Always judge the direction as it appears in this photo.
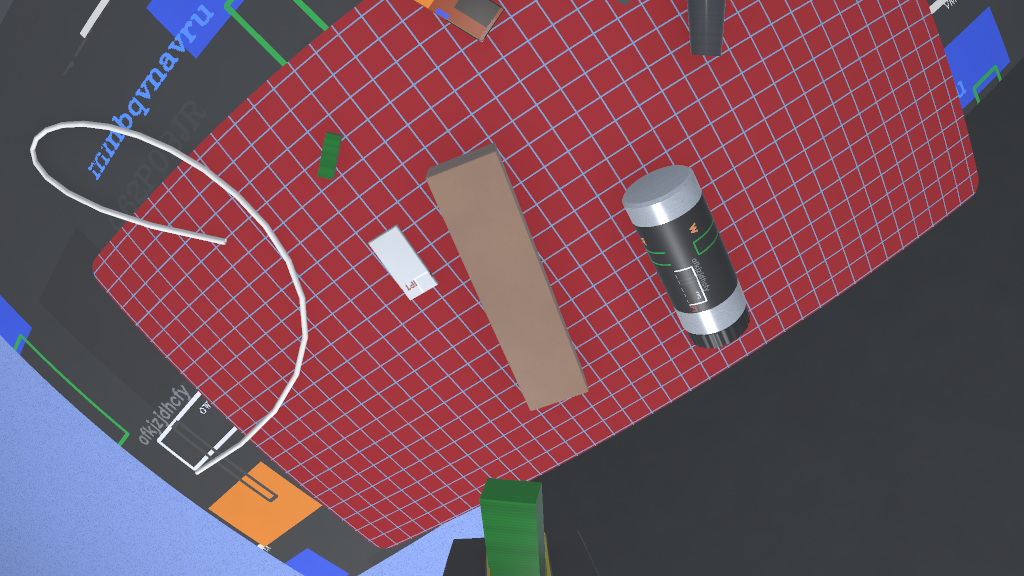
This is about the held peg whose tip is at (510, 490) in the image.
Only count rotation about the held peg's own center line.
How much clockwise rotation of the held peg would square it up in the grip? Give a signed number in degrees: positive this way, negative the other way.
-15

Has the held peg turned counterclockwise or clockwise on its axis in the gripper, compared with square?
clockwise
